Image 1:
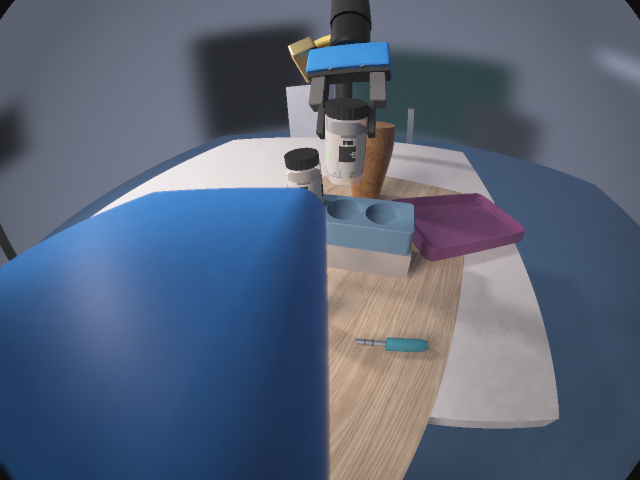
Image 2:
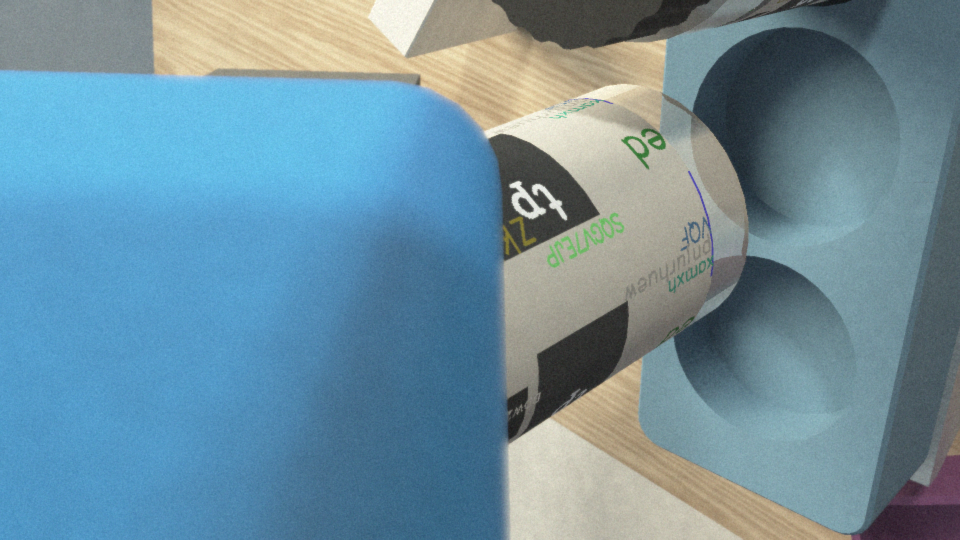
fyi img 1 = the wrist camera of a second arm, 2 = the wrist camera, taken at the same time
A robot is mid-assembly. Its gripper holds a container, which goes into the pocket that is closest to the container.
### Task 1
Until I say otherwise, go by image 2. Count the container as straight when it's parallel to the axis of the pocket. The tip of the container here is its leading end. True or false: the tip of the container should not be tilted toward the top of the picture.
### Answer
True
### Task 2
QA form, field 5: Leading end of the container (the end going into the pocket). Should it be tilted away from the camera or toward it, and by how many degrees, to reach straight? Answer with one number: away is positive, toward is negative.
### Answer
6°
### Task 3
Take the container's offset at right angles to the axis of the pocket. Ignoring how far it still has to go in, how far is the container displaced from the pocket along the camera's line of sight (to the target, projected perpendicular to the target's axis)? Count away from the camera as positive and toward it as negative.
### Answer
+2.2 mm
